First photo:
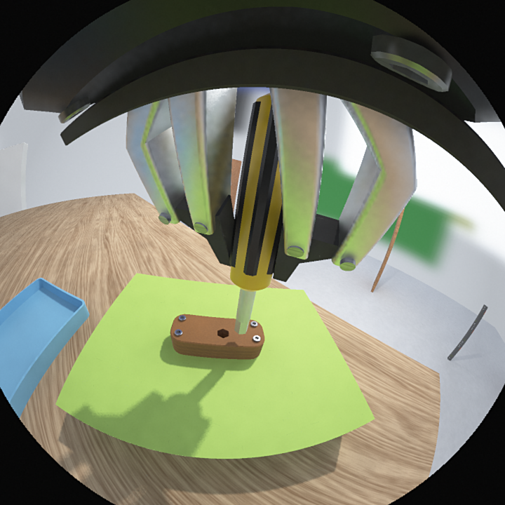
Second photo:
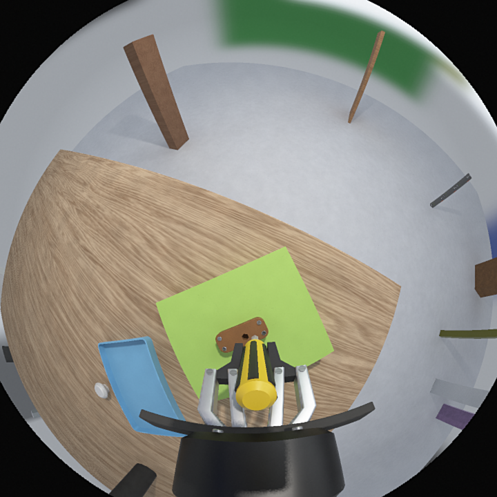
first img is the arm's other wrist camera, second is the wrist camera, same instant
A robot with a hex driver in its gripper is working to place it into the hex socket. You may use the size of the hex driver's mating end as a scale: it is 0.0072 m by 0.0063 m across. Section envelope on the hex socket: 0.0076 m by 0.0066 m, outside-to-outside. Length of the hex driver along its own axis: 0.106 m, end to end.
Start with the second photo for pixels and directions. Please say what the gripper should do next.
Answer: Swing the hex driver's rear end 3° toward the top of the picture, pivoting on its tip. Roll it 22° counterclockwise, as seen from its rear end. Shift the hex driver 10 mm left. Then guide it straight in.
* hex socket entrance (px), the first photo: (223, 333)
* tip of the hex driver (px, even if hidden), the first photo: (240, 330)
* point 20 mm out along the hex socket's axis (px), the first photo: (225, 308)
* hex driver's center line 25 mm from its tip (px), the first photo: (247, 295)
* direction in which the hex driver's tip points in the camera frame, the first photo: [-0.15, 0.89, 0.43]
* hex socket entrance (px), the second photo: (245, 337)
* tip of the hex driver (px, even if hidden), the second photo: (254, 338)
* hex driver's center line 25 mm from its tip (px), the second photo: (255, 345)
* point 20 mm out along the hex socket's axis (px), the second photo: (244, 341)
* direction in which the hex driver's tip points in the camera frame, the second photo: [0.03, 0.23, 0.97]
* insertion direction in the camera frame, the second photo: [0.04, 0.27, 0.96]
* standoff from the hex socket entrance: 8 mm
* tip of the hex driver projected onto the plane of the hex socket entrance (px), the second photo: (254, 336)
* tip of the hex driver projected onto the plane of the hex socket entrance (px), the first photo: (239, 339)
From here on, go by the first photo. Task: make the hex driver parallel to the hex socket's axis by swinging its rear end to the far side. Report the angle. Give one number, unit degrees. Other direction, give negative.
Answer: 3
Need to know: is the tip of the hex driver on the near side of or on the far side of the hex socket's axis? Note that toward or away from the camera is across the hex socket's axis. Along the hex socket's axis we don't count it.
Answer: near side
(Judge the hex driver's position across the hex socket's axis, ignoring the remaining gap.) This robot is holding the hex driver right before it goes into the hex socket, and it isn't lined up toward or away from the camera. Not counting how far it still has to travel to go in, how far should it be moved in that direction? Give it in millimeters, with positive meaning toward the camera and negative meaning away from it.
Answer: -3 mm
